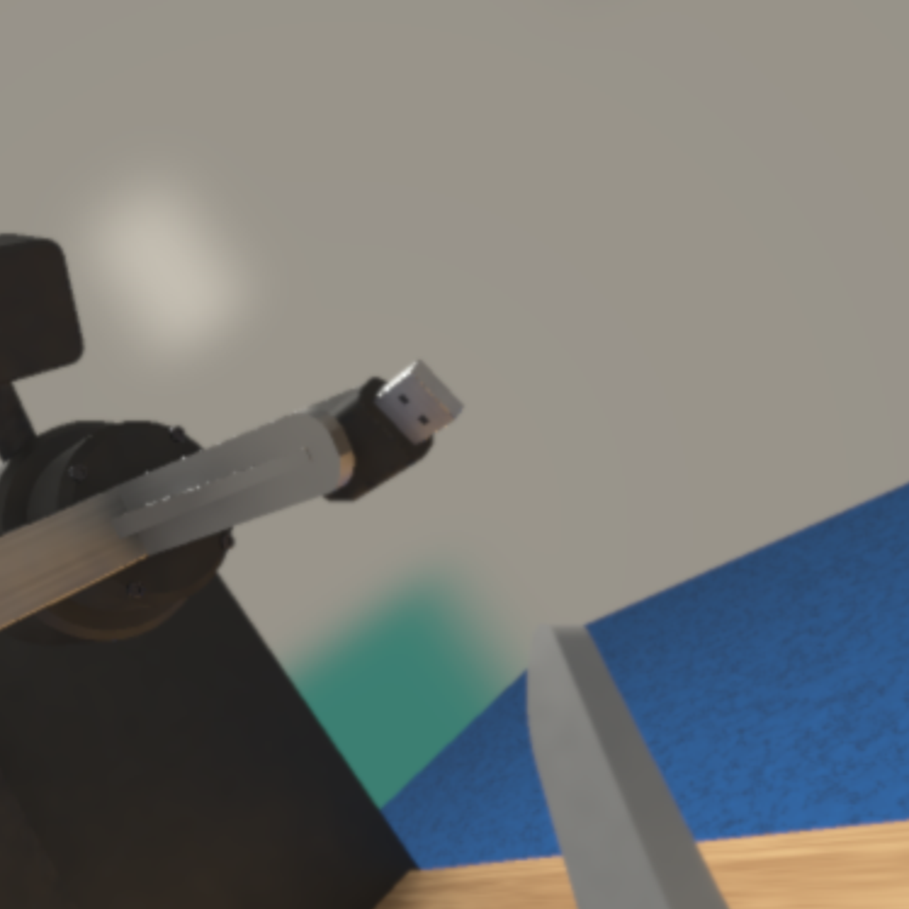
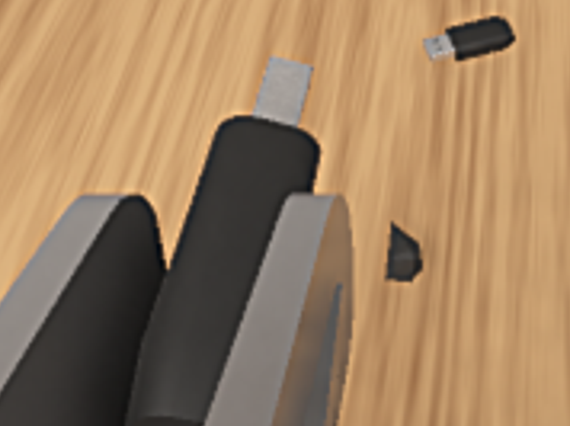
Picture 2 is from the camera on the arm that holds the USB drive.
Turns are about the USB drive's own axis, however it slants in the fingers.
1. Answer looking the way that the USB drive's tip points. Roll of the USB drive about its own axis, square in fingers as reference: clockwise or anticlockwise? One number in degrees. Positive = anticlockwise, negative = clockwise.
-20
